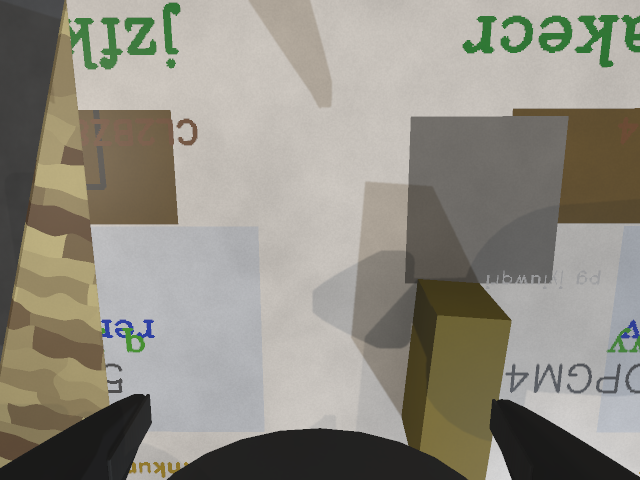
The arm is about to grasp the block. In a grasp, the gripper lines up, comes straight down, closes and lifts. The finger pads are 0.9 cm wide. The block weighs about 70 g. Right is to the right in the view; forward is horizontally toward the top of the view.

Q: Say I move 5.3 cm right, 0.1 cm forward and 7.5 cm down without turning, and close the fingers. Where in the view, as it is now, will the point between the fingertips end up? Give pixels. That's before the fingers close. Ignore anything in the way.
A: (446, 311)

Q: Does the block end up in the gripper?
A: Yes.

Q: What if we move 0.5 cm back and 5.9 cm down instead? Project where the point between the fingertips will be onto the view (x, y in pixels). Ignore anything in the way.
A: (321, 342)

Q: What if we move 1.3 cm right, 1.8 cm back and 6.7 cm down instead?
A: (352, 362)

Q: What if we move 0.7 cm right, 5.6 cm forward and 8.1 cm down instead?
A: (338, 179)

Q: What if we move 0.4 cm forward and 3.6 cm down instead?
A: (321, 344)

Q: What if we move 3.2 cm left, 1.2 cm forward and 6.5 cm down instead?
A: (240, 295)

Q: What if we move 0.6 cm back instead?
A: (320, 430)

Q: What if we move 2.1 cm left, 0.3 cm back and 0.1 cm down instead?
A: (247, 418)
